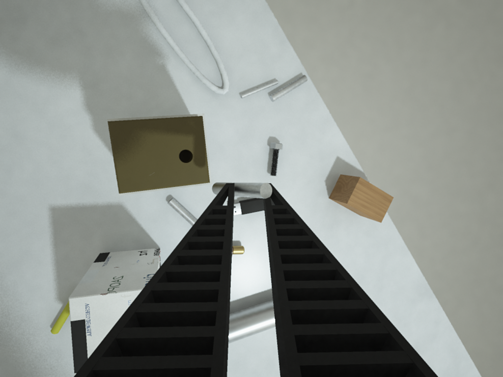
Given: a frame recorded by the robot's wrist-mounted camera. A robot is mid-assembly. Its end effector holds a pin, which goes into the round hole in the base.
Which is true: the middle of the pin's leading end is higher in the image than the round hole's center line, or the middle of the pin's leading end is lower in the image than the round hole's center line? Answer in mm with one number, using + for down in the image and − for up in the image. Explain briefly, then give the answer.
Tip at [217, 188], round hole at [185, 156]
Gap along the axis ≈ 23.1 mm
Pushed straight in, it lands at [212, 184]
Its miss has a component of 28.5 px down in the image
Scale that way ≈ 1.48 px/mm
Offset = 28.5 / 1.48 = 19.3 mm
Answer: +19.3

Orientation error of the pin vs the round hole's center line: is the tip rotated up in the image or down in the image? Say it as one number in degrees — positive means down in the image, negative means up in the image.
+5

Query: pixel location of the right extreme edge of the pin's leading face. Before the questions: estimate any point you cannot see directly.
[222, 188]

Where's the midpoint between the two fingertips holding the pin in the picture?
[248, 186]

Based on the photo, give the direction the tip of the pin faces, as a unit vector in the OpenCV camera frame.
[-0.61, -0.01, 0.79]

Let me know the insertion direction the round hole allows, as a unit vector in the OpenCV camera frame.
[-0.28, -0.11, 0.95]
